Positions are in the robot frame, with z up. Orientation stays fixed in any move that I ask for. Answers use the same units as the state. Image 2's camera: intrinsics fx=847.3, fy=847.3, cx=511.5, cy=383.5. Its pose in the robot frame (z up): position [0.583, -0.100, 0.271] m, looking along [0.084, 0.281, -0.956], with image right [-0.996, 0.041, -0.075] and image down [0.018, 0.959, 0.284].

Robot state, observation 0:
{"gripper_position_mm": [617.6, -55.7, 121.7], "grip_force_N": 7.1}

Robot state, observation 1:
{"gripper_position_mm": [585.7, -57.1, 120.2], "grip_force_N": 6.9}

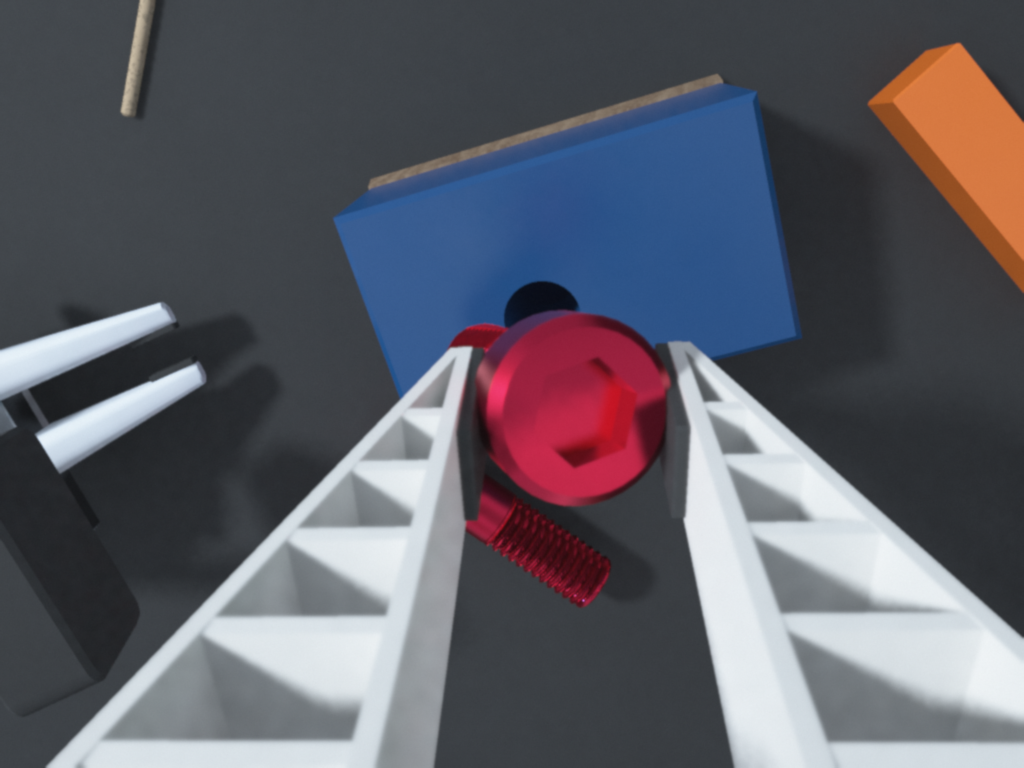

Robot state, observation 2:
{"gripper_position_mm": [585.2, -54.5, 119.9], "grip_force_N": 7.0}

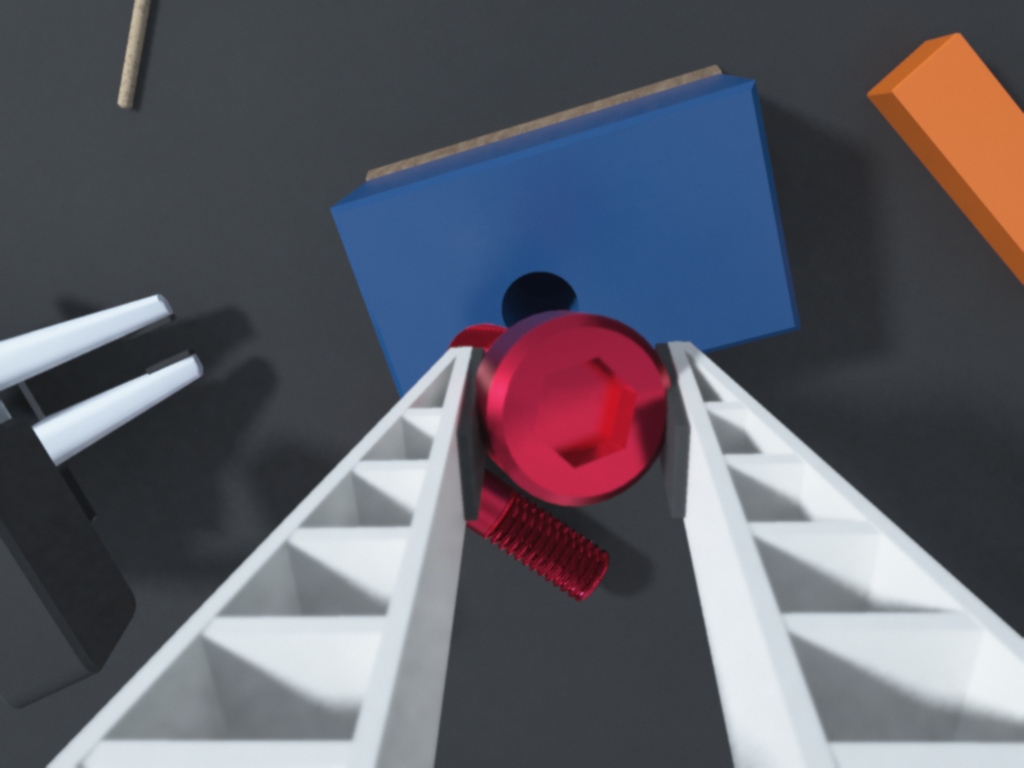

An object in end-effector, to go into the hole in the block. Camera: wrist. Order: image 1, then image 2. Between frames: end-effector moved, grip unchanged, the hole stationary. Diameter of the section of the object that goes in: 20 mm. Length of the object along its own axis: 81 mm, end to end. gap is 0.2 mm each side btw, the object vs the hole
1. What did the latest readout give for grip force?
7.0 N
